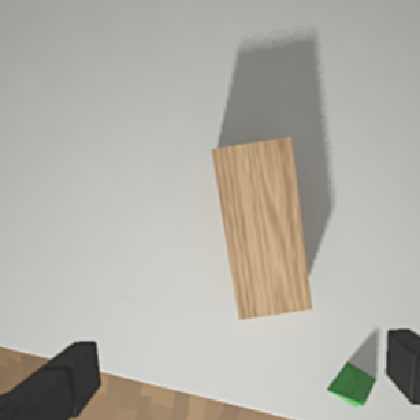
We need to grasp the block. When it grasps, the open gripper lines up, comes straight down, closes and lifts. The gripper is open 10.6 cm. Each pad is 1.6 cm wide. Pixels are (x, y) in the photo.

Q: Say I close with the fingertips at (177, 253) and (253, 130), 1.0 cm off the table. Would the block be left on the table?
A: Yes
